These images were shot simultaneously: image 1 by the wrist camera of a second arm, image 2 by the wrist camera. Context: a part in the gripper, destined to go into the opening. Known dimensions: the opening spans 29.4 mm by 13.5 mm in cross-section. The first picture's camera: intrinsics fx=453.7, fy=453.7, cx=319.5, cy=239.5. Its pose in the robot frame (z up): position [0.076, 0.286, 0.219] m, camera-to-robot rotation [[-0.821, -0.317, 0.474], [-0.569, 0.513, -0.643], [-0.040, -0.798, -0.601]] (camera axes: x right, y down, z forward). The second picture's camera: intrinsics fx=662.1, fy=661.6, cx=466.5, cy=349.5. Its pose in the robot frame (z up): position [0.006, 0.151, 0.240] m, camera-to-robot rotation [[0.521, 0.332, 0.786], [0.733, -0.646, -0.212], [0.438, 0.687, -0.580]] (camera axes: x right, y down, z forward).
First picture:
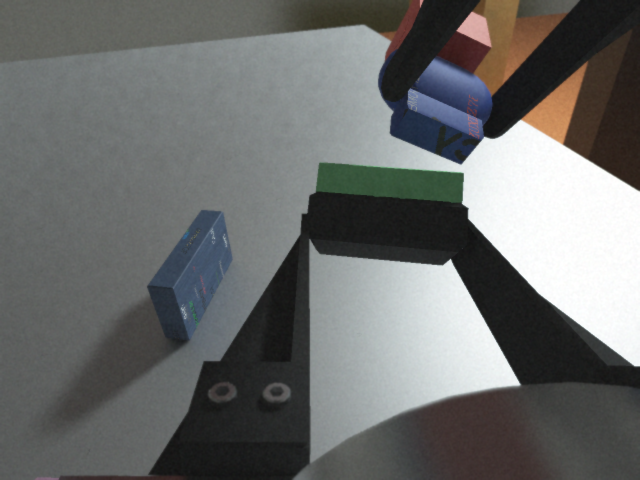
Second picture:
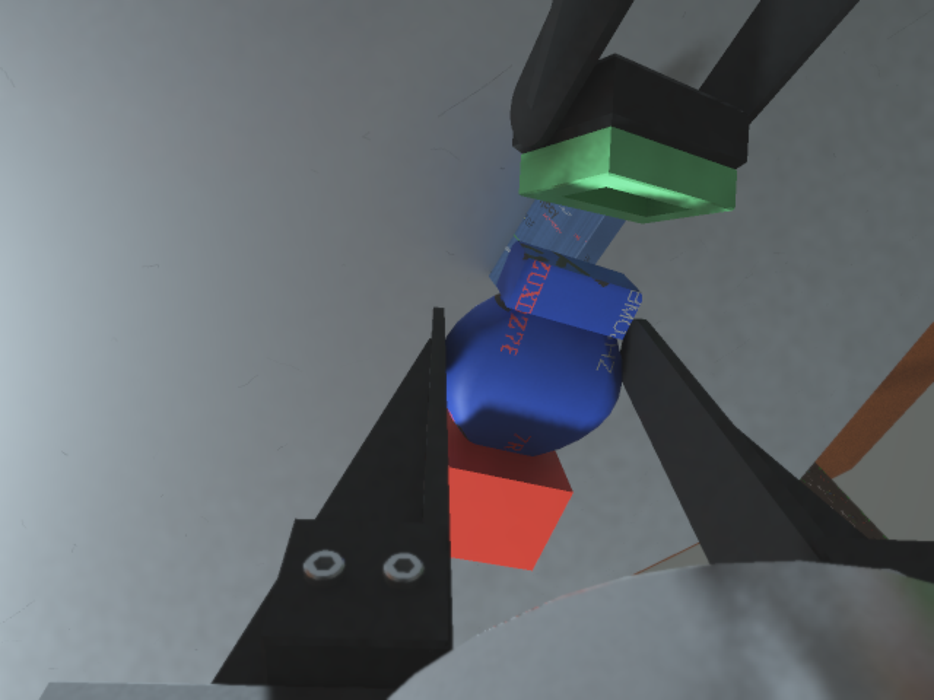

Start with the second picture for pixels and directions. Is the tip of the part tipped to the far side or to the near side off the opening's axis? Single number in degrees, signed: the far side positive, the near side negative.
-20.8
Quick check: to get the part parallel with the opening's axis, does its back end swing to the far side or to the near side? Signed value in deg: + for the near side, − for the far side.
20.8
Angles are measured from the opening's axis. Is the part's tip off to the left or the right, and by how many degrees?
The right, 21.3°
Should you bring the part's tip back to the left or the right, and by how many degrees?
The left, 21.3°
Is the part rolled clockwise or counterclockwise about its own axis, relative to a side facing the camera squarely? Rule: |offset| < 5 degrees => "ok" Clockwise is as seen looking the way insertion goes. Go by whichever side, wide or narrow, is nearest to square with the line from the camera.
Clockwise
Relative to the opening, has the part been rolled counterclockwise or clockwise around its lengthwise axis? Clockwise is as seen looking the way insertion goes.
Counterclockwise
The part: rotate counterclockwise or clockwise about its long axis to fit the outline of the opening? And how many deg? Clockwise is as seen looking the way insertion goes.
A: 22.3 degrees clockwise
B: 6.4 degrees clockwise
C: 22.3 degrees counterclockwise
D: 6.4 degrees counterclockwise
A
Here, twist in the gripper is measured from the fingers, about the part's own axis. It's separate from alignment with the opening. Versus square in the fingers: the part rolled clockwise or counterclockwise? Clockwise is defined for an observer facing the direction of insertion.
Clockwise
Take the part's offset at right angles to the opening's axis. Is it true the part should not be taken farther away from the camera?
No
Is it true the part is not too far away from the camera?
Yes
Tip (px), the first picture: (436, 138)
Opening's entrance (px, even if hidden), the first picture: (388, 181)
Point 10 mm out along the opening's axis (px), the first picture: (390, 152)
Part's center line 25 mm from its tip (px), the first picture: (435, 96)
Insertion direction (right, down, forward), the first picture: [-0.11, 0.98, -0.19]
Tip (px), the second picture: (579, 266)
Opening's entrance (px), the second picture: (628, 203)
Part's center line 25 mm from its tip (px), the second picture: (535, 363)
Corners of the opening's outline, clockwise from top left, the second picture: (561, 196), (606, 186), (692, 209), (646, 217)
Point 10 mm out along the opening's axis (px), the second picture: (625, 246)
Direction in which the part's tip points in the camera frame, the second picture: [0.34, -0.85, -0.40]
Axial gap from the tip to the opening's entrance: 16.3 mm
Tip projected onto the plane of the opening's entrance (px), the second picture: (583, 192)
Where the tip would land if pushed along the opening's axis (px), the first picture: (433, 184)
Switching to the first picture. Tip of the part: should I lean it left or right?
Left.
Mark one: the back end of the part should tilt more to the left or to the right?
right
